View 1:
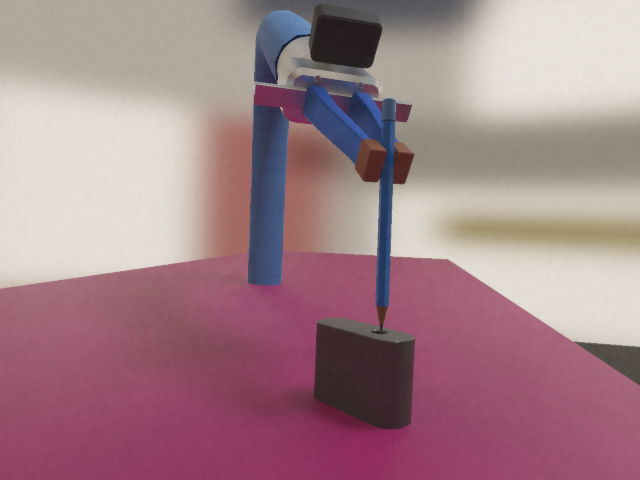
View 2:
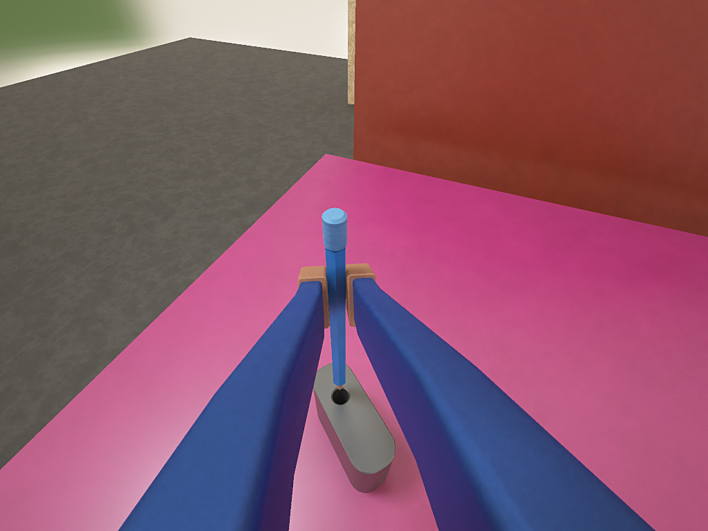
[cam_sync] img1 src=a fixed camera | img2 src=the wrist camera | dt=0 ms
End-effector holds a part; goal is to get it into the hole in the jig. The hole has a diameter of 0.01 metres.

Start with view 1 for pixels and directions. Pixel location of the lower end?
(381, 330)
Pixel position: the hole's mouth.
(378, 331)
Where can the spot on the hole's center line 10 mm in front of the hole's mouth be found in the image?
(379, 314)
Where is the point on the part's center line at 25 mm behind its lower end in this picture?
(382, 287)
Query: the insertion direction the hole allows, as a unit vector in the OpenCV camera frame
[-0.04, 1.00, 0.03]
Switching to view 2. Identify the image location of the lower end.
(339, 390)
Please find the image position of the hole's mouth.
(340, 395)
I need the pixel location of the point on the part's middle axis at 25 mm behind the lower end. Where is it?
(339, 371)
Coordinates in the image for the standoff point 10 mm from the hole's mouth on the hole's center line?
(340, 388)
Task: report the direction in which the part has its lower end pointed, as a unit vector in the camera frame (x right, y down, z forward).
[-0.03, 0.69, 0.73]
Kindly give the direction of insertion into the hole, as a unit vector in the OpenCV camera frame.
[-0.03, 0.70, 0.71]
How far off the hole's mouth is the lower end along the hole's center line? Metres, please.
0.0013 m
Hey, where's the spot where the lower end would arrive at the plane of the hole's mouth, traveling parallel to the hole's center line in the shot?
(339, 391)
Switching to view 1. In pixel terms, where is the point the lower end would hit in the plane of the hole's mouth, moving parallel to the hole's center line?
(381, 332)
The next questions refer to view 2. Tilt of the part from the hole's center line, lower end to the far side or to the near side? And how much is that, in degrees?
1 degree to the far side
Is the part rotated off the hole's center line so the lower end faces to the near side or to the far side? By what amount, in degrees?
1 degree to the far side
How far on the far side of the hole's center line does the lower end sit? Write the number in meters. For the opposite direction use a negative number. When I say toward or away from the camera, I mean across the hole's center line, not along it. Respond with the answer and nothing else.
0.0028
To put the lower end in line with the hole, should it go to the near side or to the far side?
Near side
